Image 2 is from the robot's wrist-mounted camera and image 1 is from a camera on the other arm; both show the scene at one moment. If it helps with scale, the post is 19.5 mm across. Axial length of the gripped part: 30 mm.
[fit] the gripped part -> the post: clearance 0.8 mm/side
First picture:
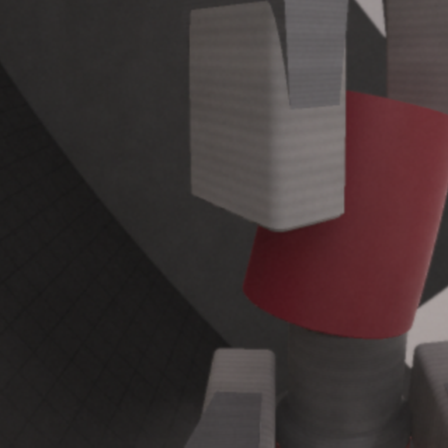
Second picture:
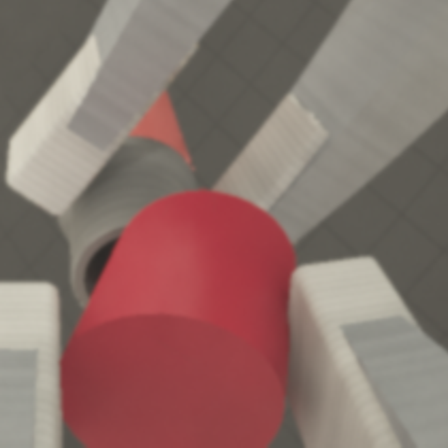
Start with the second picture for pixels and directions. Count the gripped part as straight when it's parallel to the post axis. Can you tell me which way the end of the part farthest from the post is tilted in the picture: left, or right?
Left
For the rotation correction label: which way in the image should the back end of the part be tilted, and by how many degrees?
Right, 16°
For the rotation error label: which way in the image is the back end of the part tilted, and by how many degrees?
Left, 16°
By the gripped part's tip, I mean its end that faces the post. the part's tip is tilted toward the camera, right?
no
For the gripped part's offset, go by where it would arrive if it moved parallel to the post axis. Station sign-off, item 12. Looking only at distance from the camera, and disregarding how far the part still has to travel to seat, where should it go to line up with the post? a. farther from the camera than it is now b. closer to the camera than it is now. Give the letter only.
a
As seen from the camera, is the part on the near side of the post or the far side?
near
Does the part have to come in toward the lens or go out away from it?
out
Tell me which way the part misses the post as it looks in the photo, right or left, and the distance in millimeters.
Right, 9.2 millimeters
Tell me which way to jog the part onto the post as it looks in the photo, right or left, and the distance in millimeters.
Left, 9.2 millimeters
